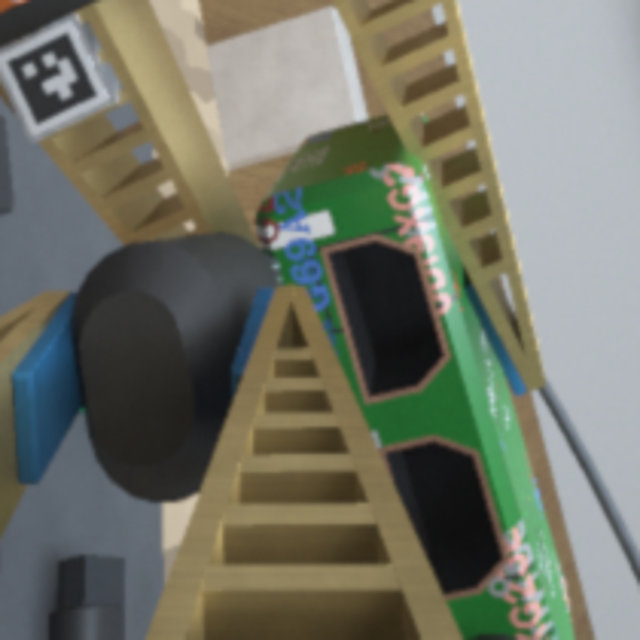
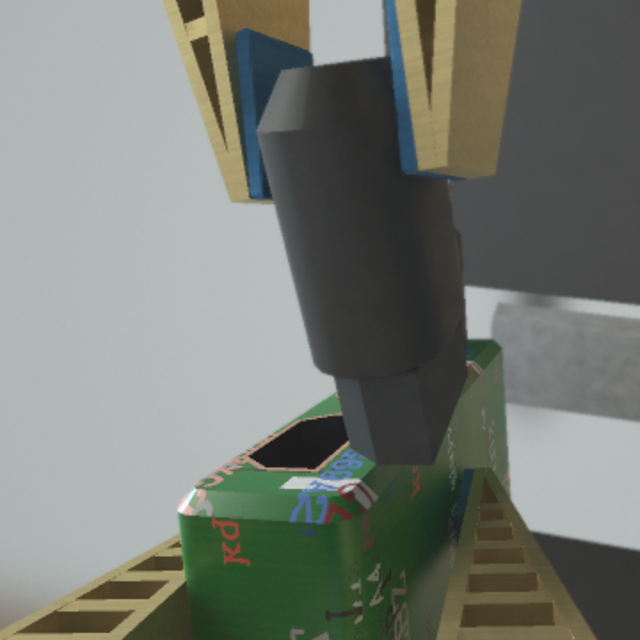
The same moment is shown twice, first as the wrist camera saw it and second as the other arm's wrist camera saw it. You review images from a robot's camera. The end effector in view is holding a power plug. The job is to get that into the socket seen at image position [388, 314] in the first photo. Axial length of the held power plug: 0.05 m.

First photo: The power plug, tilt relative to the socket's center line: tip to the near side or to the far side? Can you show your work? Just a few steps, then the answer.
Tip at (250, 322)
50 mm back along its center line: (136, 376)
If it were straight, that would be at (159, 503)
The difference has a component of 100.8 px to the near side
At about 9.05 px/mm, that's 100.8 / 9.05 = 11.1 mm
Its rear end leans asin(11.1 / 50) = 13° that way, so its tip points to the far side
Answer: Far side
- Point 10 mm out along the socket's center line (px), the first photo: (384, 340)
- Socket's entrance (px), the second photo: (312, 438)
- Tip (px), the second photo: (411, 416)
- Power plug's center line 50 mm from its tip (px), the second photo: (343, 64)
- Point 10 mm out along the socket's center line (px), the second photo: (307, 379)
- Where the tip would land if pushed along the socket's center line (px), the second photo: (414, 456)
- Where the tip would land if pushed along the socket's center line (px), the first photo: (258, 307)
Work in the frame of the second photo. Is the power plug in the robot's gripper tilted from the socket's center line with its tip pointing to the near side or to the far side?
Far side
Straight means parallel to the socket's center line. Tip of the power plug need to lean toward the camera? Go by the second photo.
Yes
